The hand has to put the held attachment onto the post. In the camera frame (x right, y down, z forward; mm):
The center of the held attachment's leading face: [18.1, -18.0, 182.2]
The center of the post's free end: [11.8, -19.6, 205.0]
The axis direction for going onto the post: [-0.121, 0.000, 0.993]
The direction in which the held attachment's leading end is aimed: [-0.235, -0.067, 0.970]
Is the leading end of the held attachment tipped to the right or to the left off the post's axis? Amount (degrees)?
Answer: 6.7 degrees left
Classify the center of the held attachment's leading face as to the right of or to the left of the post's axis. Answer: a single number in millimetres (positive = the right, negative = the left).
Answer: 3.5
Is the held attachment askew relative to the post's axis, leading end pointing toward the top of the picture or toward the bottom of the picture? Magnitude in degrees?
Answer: 3.9 degrees up
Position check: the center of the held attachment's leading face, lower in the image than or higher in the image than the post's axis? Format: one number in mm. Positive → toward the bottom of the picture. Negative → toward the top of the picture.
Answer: 1.6
